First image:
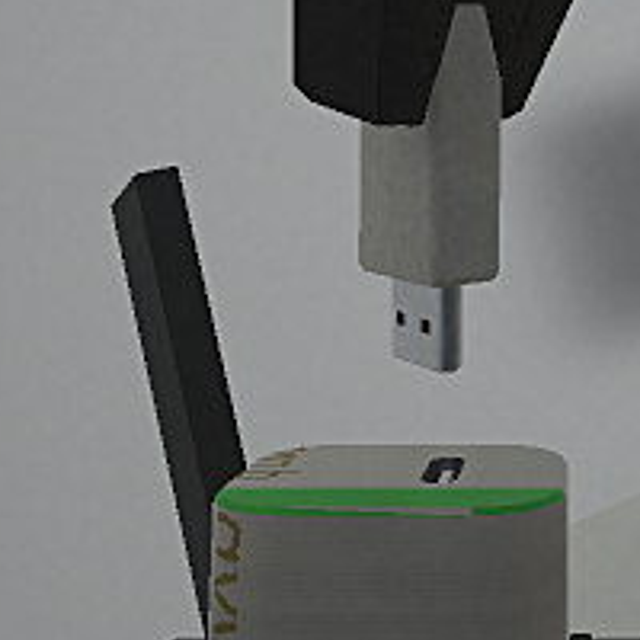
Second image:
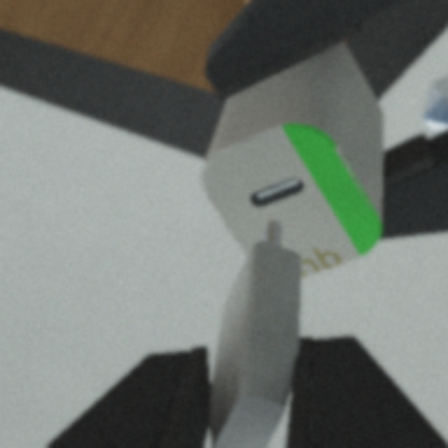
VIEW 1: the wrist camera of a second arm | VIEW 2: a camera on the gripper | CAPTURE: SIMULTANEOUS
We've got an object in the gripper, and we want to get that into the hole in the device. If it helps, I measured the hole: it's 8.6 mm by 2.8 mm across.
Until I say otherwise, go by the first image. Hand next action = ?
Swing the object's rear end 6° away from the viewer, pivoting on its tip. Twist it 40° clockwise, as seen from its rear end. Shift the object 1.5 mm to the right and 1.5 mm toward the viewer. Then slide it straight in.
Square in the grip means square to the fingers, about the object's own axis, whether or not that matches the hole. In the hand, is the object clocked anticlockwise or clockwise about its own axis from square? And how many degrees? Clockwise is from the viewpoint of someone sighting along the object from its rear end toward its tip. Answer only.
clockwise, 28°
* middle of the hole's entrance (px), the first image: (443, 469)
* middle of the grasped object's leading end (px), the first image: (426, 362)
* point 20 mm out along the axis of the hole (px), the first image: (447, 210)
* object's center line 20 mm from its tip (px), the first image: (429, 111)
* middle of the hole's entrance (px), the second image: (276, 192)
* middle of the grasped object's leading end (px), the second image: (266, 243)
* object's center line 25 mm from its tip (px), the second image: (251, 403)
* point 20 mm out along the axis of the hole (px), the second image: (253, 302)
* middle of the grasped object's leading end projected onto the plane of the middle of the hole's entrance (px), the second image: (274, 204)
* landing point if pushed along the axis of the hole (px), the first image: (424, 466)
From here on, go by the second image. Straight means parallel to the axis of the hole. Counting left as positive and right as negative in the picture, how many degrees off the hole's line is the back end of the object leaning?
-4°
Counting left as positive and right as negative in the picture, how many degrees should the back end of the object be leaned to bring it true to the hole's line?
4°
